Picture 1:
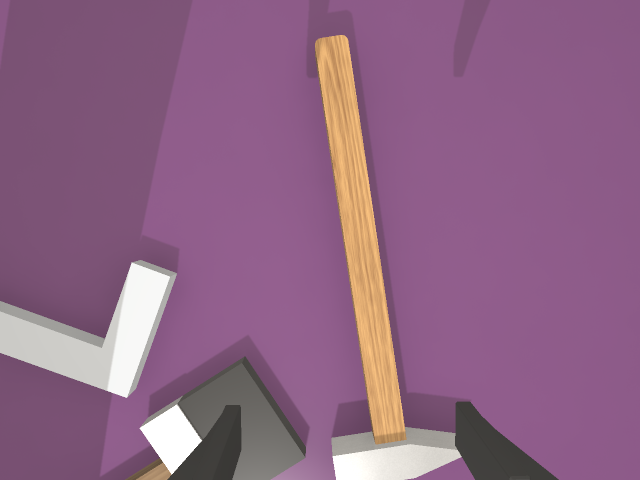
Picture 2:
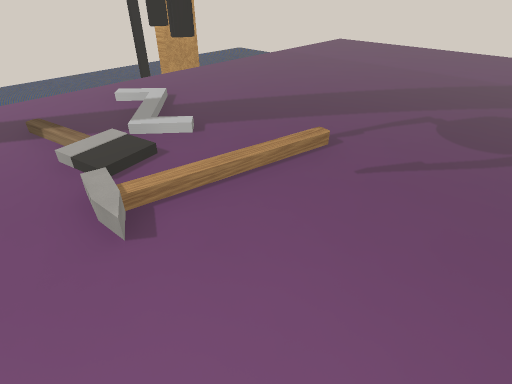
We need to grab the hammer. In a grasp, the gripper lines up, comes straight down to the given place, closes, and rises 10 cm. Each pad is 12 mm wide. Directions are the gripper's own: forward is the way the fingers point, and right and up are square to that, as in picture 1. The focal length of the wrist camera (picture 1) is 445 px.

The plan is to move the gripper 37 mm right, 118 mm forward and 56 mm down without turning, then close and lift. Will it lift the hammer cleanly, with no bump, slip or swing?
Yes.

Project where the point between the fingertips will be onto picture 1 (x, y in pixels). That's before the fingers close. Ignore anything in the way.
(395, 418)

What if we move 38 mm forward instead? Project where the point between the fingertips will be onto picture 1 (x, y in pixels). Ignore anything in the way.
(341, 380)

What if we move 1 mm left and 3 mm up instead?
(345, 415)

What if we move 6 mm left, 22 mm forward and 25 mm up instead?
(328, 330)

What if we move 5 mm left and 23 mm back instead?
(335, 467)

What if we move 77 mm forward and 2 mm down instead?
(337, 354)

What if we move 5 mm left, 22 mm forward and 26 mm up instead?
(329, 328)
